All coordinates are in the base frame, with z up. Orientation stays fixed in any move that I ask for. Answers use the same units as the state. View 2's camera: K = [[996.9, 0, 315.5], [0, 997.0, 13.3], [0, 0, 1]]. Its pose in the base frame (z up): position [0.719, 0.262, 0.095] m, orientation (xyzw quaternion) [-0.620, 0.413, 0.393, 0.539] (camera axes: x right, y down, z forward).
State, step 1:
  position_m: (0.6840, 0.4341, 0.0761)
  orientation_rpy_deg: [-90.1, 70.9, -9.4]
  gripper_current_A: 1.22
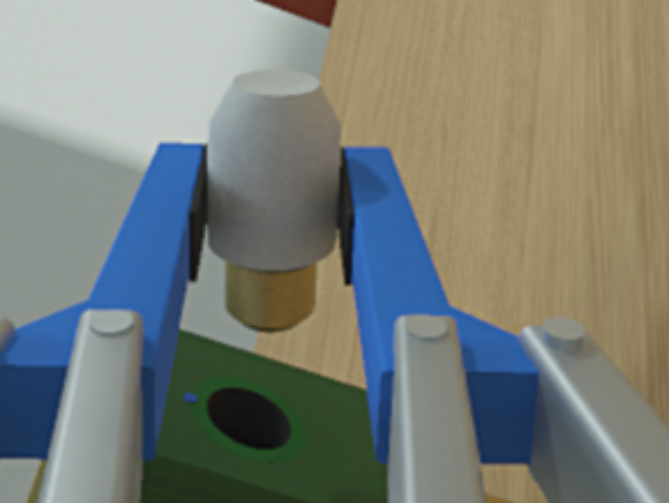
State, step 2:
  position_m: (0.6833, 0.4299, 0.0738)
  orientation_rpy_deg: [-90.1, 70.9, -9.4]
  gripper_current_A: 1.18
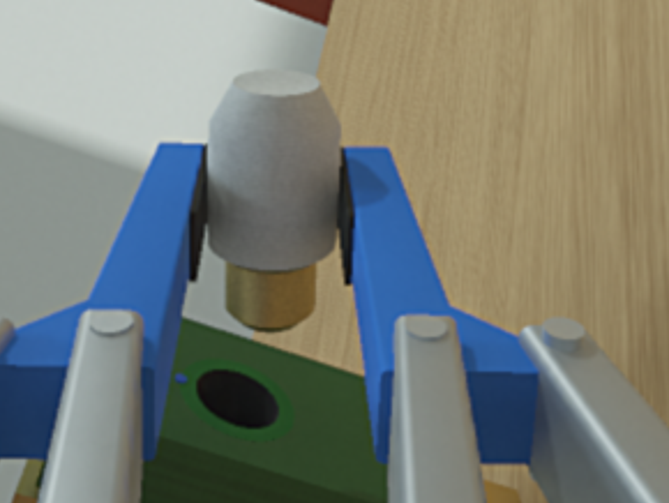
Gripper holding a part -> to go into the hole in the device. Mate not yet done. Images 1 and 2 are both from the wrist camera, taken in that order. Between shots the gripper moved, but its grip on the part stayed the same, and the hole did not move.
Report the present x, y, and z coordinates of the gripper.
(0.6833, 0.4299, 0.0738)

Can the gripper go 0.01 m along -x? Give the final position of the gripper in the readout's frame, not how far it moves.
(0.6733, 0.4299, 0.0738)

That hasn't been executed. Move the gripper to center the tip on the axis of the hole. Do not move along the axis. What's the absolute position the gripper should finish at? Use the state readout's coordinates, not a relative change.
(0.6837, 0.4321, 0.0730)
